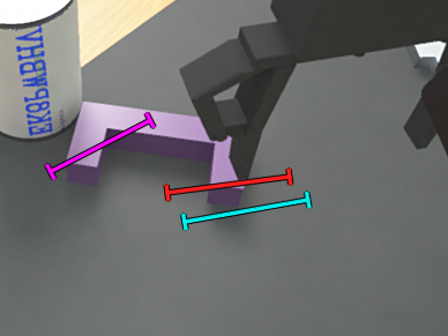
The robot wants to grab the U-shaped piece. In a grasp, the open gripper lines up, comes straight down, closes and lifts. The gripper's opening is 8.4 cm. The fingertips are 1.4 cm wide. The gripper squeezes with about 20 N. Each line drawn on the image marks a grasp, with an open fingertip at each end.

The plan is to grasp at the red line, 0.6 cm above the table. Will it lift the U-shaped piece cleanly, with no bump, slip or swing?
Yes
